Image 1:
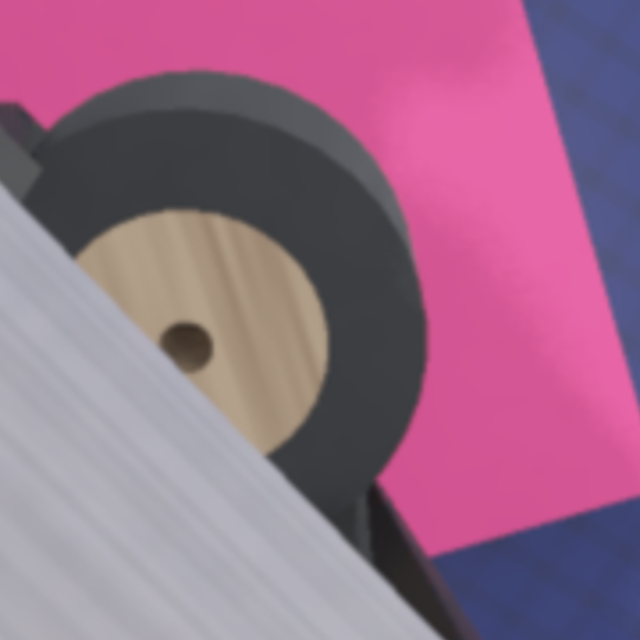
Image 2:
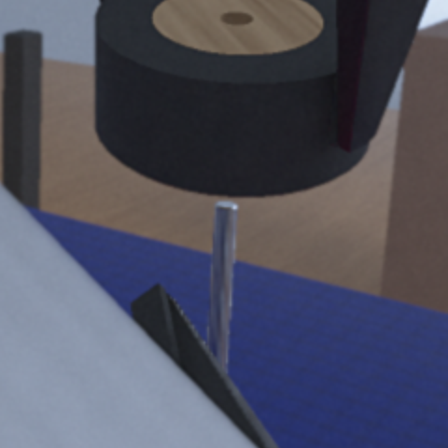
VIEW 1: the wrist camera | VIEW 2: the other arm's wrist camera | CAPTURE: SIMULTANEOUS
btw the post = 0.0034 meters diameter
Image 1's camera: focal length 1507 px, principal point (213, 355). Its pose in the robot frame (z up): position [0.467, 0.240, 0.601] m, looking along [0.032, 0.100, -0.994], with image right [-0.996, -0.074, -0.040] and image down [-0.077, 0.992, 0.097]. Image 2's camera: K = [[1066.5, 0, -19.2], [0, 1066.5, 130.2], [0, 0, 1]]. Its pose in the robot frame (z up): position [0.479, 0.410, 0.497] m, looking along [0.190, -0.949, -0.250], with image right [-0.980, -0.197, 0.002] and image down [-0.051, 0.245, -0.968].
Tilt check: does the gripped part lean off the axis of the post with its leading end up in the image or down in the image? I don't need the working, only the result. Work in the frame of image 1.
Up
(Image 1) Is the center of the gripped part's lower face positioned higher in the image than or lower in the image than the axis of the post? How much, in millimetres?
Higher, 2.8 mm
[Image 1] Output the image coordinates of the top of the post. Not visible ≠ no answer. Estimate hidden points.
(205, 303)
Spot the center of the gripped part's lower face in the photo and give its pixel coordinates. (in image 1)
(200, 281)
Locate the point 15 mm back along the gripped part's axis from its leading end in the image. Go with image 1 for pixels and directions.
(188, 335)
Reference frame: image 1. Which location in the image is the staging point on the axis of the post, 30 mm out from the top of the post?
(190, 325)
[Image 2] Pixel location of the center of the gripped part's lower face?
(228, 127)
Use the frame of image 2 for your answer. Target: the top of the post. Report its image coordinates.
(226, 204)
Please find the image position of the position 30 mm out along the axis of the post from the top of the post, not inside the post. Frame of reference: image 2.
(238, 9)
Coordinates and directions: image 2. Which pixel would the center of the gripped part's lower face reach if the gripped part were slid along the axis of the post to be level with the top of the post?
(224, 198)
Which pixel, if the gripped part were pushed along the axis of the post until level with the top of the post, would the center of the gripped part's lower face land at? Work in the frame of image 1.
(205, 275)
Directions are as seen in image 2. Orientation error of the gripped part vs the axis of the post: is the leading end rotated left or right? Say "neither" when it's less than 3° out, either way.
neither
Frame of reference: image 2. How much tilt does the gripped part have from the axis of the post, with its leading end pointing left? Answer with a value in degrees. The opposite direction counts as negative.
+0.5
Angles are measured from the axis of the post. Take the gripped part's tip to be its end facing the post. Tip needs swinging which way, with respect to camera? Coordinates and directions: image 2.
Toward the camera.
